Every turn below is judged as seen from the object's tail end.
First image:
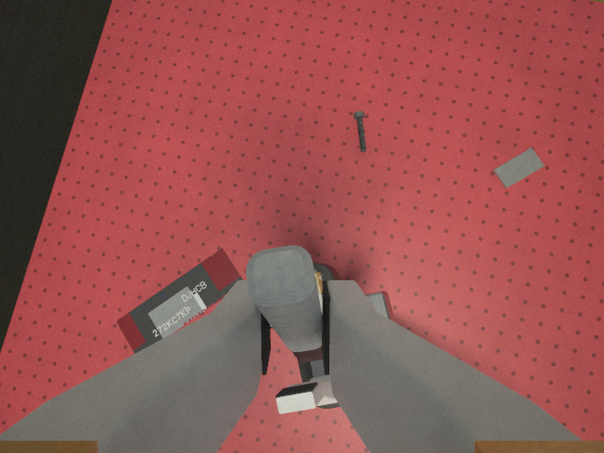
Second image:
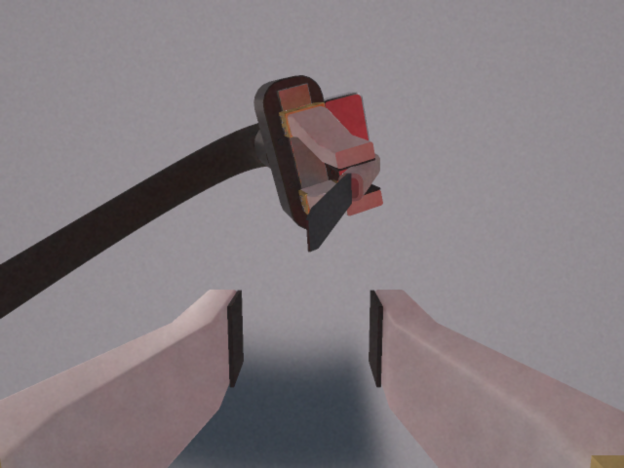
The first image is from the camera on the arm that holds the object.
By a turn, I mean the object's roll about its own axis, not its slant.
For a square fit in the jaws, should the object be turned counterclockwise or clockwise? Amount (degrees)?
8° clockwise
